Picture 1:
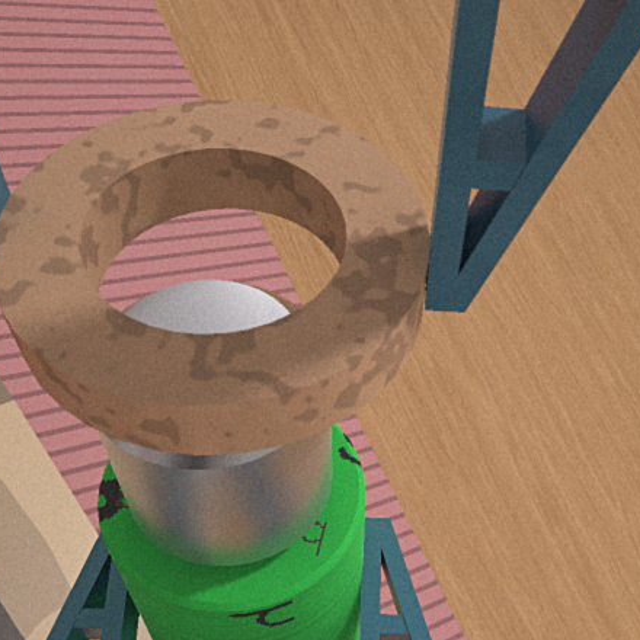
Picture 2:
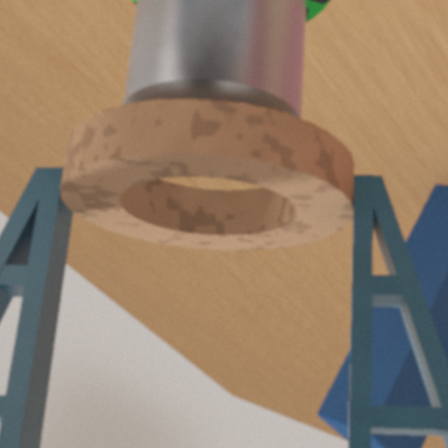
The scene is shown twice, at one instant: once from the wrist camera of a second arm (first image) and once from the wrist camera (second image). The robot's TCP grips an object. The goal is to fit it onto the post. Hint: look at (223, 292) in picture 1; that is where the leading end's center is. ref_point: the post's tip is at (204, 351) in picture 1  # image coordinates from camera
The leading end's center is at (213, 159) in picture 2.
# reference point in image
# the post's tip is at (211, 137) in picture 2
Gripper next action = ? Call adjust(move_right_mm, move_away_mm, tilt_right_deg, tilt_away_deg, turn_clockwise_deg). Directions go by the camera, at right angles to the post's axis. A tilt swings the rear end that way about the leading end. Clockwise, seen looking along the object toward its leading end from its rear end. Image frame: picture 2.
adjust(-0.4, -6.0, 0, 0, 0)
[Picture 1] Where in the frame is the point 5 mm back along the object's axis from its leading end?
(215, 242)
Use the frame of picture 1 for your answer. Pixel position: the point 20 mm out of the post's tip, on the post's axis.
(153, 105)
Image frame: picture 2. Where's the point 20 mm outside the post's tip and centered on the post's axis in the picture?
(194, 325)
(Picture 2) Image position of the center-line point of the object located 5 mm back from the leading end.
(209, 202)
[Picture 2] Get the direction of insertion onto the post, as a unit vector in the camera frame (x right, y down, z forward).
[0.03, -0.92, 0.38]
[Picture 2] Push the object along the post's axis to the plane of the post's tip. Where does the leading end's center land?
(213, 158)
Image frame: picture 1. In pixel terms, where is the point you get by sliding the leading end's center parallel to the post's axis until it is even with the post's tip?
(223, 293)
